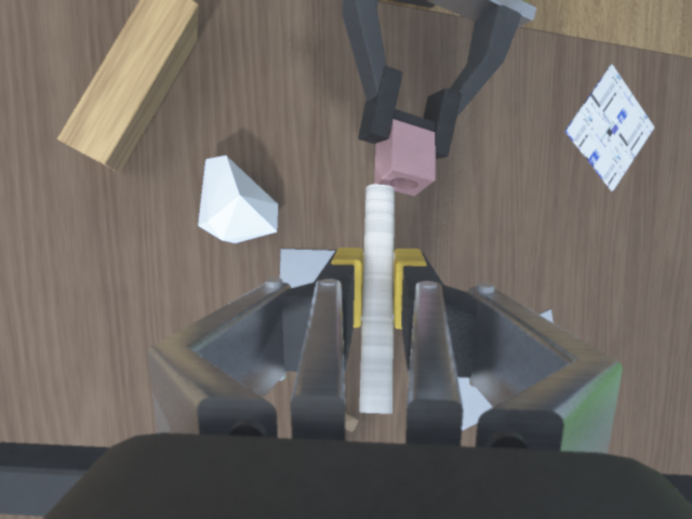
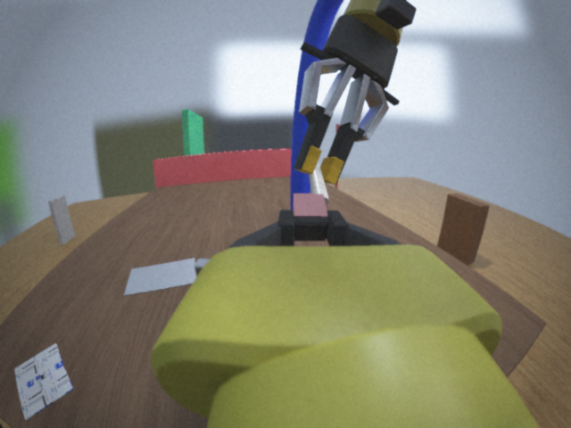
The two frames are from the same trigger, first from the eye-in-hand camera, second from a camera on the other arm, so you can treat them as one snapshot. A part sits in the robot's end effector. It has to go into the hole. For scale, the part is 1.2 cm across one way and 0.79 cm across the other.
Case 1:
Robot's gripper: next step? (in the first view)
Twist the part 16.3 deg clockwise, as seen from its rear end. Shift the part 10 mm to the right and 3 mm further from the camera. Then slide it straight in.
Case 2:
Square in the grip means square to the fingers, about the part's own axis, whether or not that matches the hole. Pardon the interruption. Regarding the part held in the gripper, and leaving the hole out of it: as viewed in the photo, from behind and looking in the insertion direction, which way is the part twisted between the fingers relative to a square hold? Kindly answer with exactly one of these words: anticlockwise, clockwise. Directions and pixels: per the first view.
clockwise
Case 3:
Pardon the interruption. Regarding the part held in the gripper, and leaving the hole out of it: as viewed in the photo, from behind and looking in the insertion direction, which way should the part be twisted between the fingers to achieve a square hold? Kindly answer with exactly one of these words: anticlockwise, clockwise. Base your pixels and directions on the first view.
anticlockwise
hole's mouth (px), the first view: [403, 183]
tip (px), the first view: [380, 189]
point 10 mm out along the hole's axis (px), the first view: [403, 204]
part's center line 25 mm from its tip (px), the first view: [379, 245]
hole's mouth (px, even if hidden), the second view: [307, 202]
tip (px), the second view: [321, 201]
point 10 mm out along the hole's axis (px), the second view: [306, 194]
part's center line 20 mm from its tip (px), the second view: [318, 186]
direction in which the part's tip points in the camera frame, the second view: [0.02, 0.64, -0.77]
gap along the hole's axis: 4 mm
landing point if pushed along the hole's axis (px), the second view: [322, 204]
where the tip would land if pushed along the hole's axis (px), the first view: [380, 179]
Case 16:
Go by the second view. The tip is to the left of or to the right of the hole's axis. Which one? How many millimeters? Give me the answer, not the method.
10 mm right
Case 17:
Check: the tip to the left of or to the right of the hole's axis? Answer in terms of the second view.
right
